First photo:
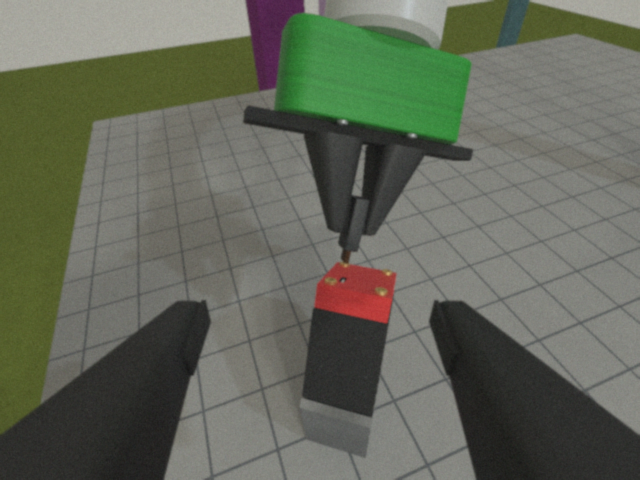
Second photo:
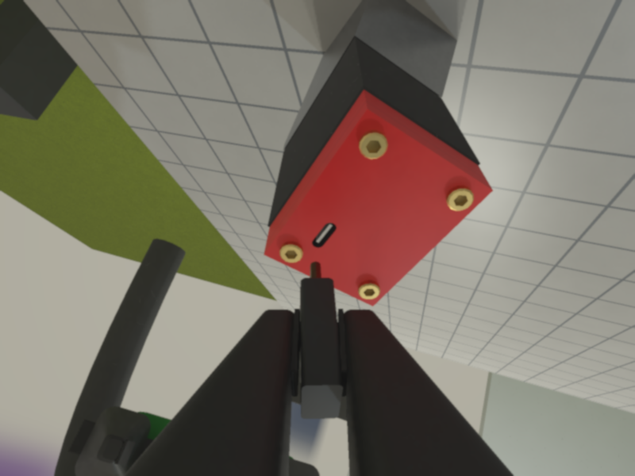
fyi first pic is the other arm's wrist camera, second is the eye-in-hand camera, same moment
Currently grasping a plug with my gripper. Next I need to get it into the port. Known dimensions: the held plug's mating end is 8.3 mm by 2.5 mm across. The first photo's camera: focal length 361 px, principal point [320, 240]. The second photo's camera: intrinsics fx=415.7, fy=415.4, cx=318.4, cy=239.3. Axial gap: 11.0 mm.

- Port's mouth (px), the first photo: [342, 279]
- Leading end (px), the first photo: [344, 261]
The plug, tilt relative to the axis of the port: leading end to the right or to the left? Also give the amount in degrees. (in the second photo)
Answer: Left, 4°
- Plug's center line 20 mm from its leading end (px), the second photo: [318, 343]
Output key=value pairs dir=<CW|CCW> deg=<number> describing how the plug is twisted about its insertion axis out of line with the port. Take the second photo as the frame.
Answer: dir=CCW deg=29
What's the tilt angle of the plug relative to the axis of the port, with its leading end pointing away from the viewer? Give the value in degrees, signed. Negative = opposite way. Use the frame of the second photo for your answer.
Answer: -3
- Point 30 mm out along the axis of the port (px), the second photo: [321, 326]
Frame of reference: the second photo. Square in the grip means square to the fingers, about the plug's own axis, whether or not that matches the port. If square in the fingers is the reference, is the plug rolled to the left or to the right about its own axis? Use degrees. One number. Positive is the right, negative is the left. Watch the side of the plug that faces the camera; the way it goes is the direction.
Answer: 3
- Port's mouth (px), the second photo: [324, 235]
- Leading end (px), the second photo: [314, 273]
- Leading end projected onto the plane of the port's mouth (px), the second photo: [316, 244]
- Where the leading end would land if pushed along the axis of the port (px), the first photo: [341, 281]
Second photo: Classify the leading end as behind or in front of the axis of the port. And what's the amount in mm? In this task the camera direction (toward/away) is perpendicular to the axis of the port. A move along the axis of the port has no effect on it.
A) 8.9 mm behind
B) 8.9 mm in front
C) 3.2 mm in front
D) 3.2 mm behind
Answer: D
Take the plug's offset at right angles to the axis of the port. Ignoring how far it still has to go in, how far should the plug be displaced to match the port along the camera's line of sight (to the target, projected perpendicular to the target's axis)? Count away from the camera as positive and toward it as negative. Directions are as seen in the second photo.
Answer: -3.2 mm
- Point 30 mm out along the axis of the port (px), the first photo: [350, 223]
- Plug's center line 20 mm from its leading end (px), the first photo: [353, 222]
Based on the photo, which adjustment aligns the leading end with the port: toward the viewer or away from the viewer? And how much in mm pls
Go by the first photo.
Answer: Away, 3.6 mm
